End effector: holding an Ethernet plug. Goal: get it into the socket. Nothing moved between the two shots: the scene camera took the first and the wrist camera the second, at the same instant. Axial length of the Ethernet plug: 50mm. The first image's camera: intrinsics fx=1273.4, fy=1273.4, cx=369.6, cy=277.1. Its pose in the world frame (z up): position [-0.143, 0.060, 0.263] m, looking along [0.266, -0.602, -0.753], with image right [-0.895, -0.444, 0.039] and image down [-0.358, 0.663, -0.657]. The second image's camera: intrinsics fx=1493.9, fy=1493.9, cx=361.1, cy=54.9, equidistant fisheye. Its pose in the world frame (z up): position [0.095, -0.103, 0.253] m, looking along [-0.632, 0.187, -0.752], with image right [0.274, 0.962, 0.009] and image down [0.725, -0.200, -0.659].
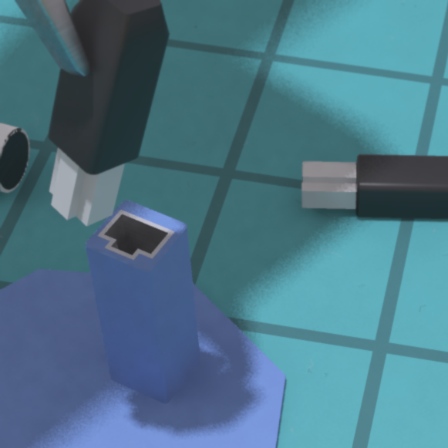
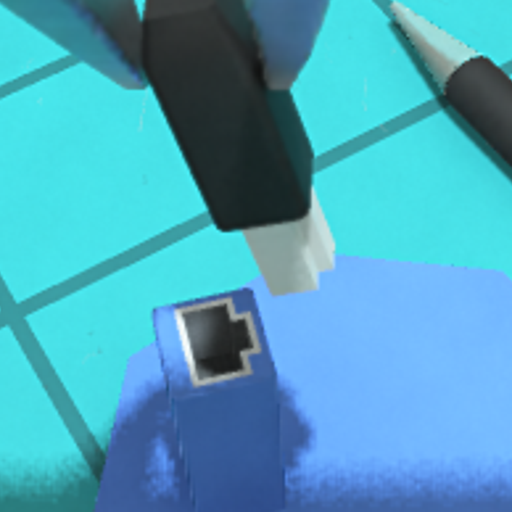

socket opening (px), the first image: [136, 233]
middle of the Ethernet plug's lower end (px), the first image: [80, 204]
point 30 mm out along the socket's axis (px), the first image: [121, 131]
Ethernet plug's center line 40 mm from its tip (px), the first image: [116, 42]
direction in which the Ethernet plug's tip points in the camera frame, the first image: [-0.31, 0.69, 0.65]
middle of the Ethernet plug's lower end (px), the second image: [296, 263]
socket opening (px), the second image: [212, 341]
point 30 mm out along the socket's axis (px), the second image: [196, 229]
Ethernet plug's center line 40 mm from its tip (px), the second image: [208, 52]
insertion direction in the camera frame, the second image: [-0.01, 0.66, 0.75]
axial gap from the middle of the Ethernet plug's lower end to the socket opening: 19.9 mm
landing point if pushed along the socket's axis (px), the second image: [300, 335]
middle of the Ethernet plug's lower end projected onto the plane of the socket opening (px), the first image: [92, 269]

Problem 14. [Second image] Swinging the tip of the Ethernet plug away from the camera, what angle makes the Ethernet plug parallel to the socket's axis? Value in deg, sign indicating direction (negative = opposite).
10

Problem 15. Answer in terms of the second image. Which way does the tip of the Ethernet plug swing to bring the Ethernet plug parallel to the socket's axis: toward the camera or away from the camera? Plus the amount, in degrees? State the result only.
away, 10°

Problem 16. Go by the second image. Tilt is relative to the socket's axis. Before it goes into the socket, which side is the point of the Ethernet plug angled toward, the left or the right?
It's angled toward the right.

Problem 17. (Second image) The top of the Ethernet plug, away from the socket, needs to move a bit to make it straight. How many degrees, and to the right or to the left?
14° to the right

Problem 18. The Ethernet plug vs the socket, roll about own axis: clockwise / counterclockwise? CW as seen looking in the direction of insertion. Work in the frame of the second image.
clockwise

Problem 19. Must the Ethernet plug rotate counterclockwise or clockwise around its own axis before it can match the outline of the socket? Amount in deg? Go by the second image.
counterclockwise, 16°

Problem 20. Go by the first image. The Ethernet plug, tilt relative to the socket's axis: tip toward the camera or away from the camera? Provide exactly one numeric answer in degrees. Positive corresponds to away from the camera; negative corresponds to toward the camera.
-1
